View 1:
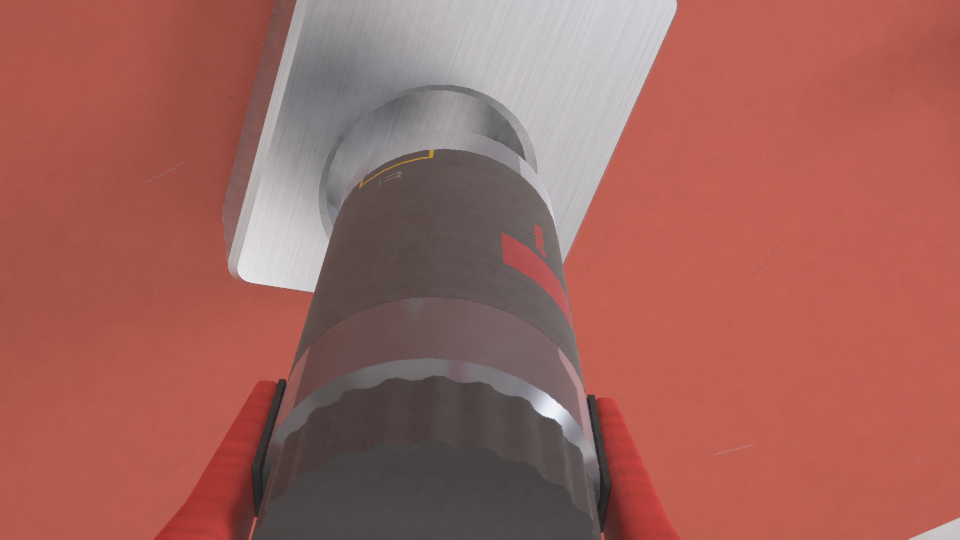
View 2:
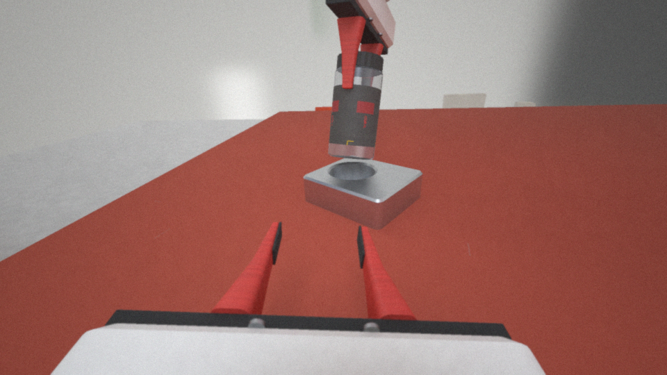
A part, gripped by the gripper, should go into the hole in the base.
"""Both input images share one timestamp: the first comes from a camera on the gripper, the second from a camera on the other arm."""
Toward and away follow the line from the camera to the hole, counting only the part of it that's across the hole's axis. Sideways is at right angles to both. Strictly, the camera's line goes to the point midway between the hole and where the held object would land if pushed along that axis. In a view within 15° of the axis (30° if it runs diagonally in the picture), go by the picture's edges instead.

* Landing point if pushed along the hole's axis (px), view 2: (350, 169)
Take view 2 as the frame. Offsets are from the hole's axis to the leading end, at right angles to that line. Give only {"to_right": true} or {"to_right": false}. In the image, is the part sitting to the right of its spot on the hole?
{"to_right": false}
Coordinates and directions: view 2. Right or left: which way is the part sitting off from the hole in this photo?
left
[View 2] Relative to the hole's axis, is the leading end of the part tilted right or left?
Left
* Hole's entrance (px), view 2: (352, 170)
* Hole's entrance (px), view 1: (431, 193)
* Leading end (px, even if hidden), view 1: (446, 226)
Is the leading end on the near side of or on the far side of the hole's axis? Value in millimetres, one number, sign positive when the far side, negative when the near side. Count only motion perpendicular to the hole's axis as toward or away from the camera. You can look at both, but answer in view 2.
0.5
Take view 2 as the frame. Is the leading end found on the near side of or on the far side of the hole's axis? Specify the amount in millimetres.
0.5 mm to the far side
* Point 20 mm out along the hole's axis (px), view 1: (454, 234)
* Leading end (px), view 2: (350, 157)
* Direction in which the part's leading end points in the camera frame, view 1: [-0.01, -0.50, 0.86]
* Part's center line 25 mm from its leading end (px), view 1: (443, 285)
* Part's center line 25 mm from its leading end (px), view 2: (353, 132)
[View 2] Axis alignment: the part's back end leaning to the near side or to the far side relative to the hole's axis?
Far side
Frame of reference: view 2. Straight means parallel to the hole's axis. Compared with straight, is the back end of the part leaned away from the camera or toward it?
Away from the camera
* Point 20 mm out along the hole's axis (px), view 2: (352, 151)
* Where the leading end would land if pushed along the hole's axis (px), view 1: (431, 199)
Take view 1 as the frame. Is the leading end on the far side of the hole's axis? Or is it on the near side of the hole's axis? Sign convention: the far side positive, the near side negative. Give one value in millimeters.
1.4
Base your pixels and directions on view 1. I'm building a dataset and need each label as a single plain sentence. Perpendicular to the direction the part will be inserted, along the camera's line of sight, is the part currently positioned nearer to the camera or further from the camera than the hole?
It is positioned further from the camera.
